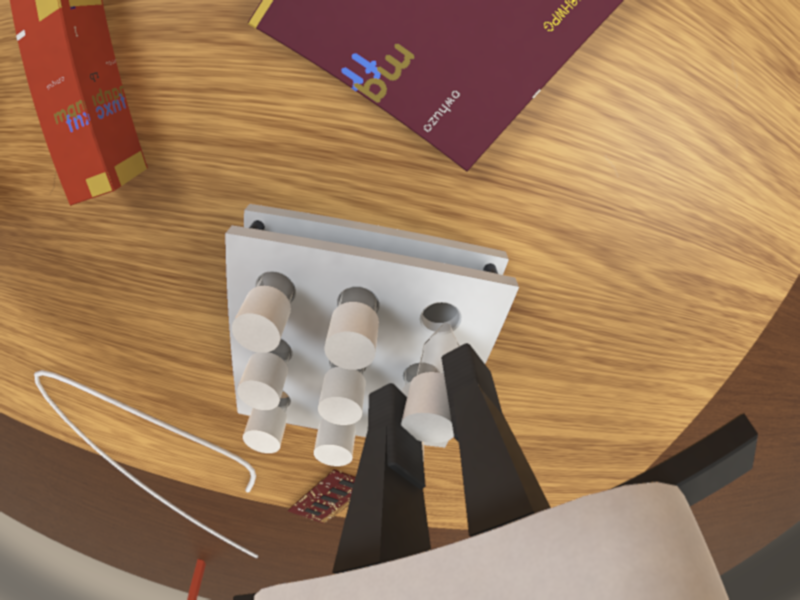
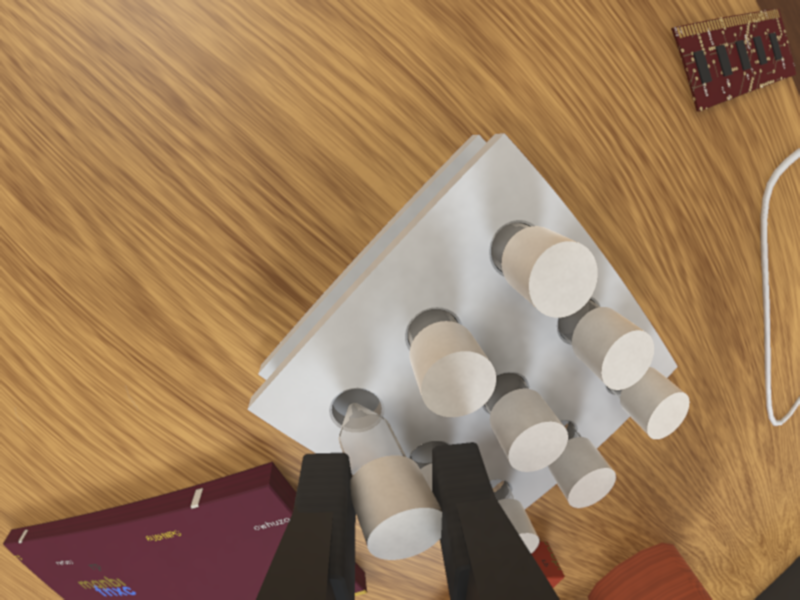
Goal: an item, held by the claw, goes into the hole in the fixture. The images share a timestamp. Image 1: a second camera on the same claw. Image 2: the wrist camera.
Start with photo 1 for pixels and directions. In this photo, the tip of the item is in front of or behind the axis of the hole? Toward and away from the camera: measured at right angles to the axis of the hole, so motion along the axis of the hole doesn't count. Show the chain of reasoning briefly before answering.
Photo 1: leading end at (446, 326), hole at (440, 318)
Photo 2: leading end at (354, 408), hole at (356, 411)
Let g be the gap along the axis, d the offset away from photo 1's camera, and s the offset to the right in photo 1
s ≈ 1.6 mm
In photo 1 it looks 2.7 mm out along the axis: 0.62 g + 0.79 d - 0.01 s = 2.7
In photo 2 it looks -0.8 mm out along the axis: 0.58 g - 0.73 d - 0.35 s = -0.8
Solving: g = 2.0 mm, d = 1.9 mm
So: behind
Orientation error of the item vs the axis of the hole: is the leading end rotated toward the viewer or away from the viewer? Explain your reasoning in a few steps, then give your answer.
If it were straight, the item would be seen about 39° from end-on
It's seen about 43° from end-on
Its tail end leans 43 - 39 = 4° away from the viewer, so its leading end points toward the viewer
So: toward
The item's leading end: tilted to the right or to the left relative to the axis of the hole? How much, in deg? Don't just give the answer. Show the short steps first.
Leading end at (446, 326)
30 mm back along its center line: (434, 396)
If it were straight, that would be at (452, 392)
The difference has a component of 18.3 px to the left
At about 3.49 px/mm, that's 18.3 / 3.49 = 5.2 mm
Its tail end leans asin(5.2 / 30) = 10° that way, so its leading end points to the right
So: right, 10°
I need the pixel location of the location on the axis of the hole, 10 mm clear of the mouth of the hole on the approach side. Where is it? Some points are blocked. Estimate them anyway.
(442, 338)
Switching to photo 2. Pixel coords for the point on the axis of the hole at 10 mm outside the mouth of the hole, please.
(359, 435)
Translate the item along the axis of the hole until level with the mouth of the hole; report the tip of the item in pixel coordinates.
(353, 403)
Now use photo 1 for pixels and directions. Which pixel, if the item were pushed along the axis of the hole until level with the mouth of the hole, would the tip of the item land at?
(445, 322)
